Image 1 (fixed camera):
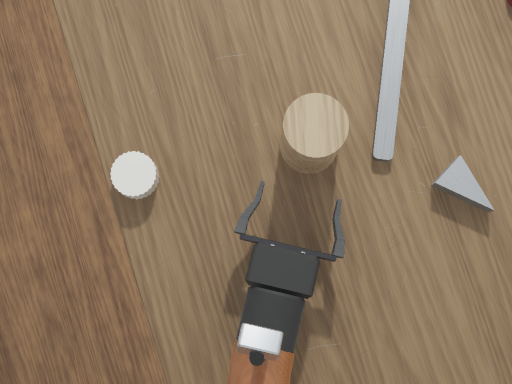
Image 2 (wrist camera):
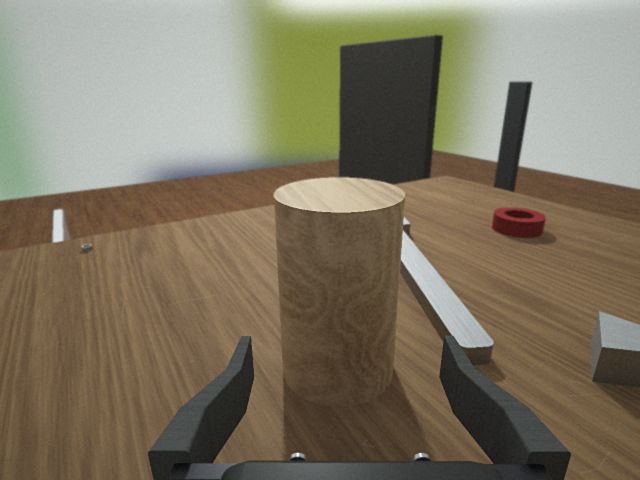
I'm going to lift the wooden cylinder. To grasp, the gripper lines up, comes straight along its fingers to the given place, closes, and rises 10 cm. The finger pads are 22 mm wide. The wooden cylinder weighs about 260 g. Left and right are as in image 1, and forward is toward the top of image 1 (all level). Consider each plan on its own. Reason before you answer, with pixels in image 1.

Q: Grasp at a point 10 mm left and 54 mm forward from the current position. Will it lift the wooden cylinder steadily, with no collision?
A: Open fingertips: (255, 134) and (327, 151)
Their height above the table: 56 mm
Way in: a finger hits the wooden cylinder at (325, 161).
Answer: No.

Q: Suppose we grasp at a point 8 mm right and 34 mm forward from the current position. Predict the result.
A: Open fingertips: (271, 153) and (344, 170)
Their height above the table: 56 mm
Way in: clear.
The fingers overlap it by 5 mm from their tips.
They only catch its edge, so the first finger pushes it aside.
Answer: A finger catches its edge, and pushes it aside.
